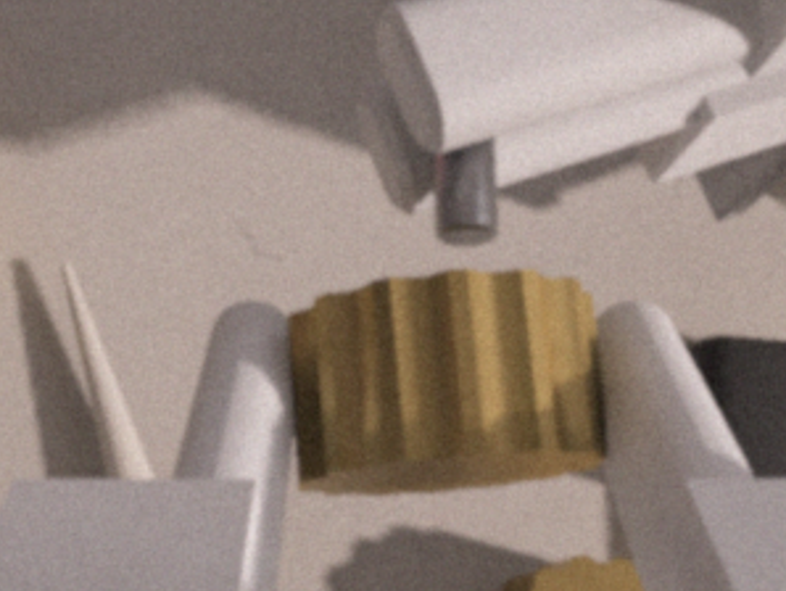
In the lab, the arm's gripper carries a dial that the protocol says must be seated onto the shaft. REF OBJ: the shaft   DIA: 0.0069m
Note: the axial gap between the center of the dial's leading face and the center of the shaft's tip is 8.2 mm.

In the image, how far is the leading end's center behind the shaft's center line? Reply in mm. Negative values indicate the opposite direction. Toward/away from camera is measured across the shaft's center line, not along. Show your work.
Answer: Leading end at (437, 314), shaft at (466, 238)
Gap along the axis ≈ 8.2 mm
Pushed straight on, it lands at (436, 241)
Its miss has a component of 2.4 px away from the viewer
Scale that way ≈ 2.88 px/mm
Offset = 2.4 / 2.88 = 0.8 mm
=> +0.8
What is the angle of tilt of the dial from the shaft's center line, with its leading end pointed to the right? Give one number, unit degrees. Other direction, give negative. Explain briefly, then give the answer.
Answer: Leading end at (437, 314)
10 mm back along its center line: (446, 405)
If it were straight, that would be at (438, 405)
The difference has a component of 7.8 px to the right
At about 9.45 px/mm, that's 7.8 / 9.45 = 0.8 mm
Its rear end leans asin(0.8 / 10) = 5° that way, so its leading end points to the left
=> -5
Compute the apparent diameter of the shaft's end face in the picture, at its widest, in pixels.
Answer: 55
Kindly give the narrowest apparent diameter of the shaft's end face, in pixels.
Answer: 17
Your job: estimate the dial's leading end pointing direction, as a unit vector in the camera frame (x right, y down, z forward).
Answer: [-0.08, -0.98, 0.20]
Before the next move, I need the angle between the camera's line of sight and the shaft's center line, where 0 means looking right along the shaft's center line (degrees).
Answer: 72
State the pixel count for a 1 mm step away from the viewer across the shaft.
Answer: 2.9
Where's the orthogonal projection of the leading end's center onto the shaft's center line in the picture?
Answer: (467, 311)
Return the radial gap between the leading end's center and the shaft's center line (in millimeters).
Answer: 3.4
